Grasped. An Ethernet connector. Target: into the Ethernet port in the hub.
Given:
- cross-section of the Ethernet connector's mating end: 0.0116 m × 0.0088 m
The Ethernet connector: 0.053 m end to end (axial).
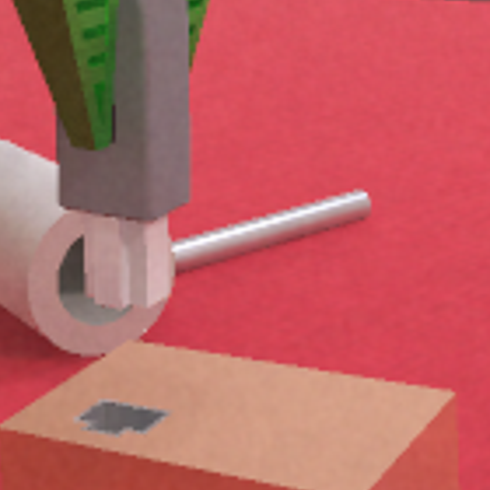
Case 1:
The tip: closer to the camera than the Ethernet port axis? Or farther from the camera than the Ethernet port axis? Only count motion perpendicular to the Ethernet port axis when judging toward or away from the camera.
farther
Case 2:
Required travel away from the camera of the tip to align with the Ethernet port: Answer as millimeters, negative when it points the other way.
-2
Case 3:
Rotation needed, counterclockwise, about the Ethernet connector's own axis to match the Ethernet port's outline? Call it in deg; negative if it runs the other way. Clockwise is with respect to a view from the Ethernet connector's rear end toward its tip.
0
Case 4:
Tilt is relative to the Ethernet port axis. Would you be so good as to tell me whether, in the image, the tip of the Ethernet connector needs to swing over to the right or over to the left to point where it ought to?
It needs to swing 3° over to the right.
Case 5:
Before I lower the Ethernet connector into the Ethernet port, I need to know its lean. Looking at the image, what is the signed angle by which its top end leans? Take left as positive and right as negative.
-3°
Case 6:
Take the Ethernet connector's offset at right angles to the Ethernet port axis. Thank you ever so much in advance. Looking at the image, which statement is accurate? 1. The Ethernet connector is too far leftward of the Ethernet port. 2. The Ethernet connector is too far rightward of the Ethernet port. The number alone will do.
2
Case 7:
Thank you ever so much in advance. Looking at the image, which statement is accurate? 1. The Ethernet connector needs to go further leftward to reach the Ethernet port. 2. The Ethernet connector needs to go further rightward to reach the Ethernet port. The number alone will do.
1
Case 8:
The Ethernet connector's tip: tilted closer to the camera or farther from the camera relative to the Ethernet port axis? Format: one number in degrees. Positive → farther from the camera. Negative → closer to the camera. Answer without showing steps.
1
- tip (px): (127, 296)
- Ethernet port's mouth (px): (122, 416)
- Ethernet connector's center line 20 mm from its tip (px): (124, 174)
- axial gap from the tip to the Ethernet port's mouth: 19 mm
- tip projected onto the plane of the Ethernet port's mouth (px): (137, 409)
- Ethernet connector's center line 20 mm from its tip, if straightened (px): (118, 174)
